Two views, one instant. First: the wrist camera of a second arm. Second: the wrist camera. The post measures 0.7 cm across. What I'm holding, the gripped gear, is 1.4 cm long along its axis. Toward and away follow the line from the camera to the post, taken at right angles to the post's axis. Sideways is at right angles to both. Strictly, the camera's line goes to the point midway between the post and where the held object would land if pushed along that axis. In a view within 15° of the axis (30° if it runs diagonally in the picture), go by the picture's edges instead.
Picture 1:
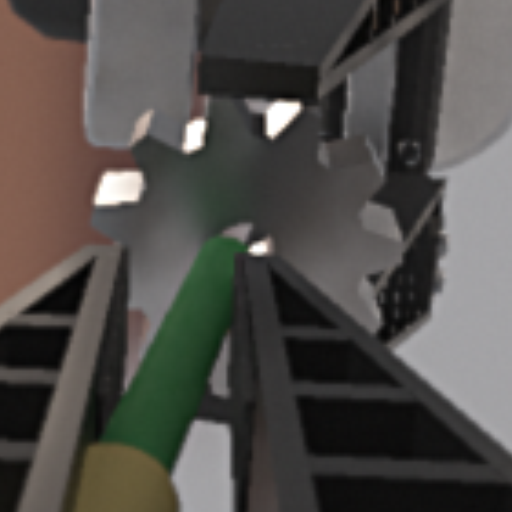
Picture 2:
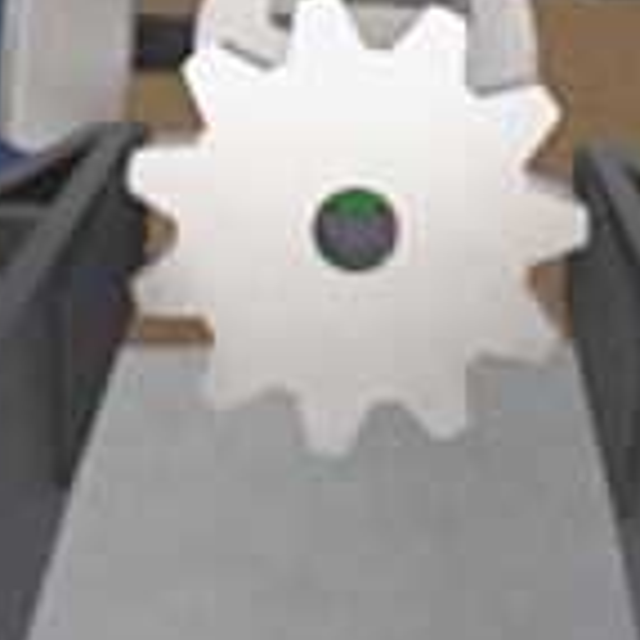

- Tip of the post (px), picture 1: [225, 262]
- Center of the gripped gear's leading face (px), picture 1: [244, 254]
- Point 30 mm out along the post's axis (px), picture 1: [254, 197]
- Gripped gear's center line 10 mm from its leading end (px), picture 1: [244, 230]
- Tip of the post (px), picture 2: [357, 175]
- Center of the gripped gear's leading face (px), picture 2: [356, 206]
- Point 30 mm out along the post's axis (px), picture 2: [354, 274]
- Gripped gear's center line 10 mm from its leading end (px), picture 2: [355, 222]
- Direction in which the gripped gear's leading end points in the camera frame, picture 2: [0.01, -0.13, 0.99]
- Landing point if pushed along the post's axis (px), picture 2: [357, 194]
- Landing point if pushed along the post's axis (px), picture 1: [240, 264]

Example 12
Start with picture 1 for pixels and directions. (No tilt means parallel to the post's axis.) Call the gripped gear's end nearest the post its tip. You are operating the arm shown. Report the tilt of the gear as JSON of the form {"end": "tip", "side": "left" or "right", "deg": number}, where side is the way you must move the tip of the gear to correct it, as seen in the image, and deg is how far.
{"end": "tip", "side": "left", "deg": 7.4}

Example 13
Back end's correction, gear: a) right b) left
a

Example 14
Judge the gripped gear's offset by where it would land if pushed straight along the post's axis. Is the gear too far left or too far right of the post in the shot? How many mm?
Right, 2 mm

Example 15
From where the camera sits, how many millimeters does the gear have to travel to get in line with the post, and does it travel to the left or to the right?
2 mm, to the left
